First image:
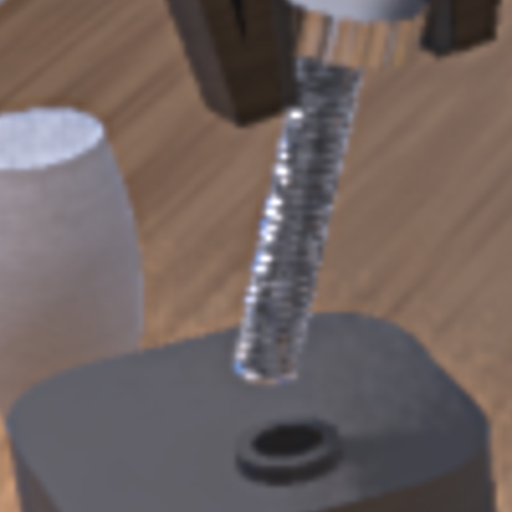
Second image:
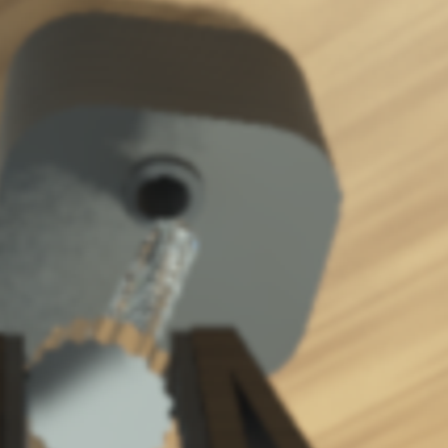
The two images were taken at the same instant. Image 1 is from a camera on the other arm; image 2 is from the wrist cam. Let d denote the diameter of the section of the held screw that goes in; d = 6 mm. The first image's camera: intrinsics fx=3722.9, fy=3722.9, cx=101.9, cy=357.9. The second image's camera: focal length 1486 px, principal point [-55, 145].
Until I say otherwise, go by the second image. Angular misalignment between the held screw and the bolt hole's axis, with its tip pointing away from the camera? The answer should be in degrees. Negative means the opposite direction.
10.4
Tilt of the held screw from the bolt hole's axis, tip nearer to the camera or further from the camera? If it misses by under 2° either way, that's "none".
Further
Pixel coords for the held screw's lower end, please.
[171, 241]
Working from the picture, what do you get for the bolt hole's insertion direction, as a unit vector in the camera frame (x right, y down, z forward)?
[0.06, -0.50, 0.87]
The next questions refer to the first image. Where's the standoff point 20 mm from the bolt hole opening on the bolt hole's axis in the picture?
[263, 243]
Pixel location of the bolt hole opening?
[286, 441]
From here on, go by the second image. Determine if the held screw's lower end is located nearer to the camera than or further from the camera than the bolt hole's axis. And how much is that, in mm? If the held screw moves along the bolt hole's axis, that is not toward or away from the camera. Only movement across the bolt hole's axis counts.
Further, 1.8 mm
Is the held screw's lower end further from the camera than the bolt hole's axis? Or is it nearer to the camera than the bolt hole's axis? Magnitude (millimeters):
Further, 1.8 mm
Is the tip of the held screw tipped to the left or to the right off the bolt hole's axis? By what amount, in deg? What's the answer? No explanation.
Right, 13.6°
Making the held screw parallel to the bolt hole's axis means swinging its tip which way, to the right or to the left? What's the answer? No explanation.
Left
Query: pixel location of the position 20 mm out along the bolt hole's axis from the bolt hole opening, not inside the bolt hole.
[175, 296]
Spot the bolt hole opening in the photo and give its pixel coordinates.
[163, 198]
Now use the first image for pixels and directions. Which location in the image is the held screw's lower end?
[264, 370]
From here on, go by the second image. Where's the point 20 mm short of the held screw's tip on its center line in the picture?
[135, 320]
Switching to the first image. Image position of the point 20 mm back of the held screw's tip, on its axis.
[307, 172]
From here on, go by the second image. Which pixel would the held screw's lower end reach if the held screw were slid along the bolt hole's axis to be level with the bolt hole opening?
[167, 210]
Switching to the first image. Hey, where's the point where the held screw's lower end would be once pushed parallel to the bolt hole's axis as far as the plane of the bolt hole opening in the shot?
[272, 436]
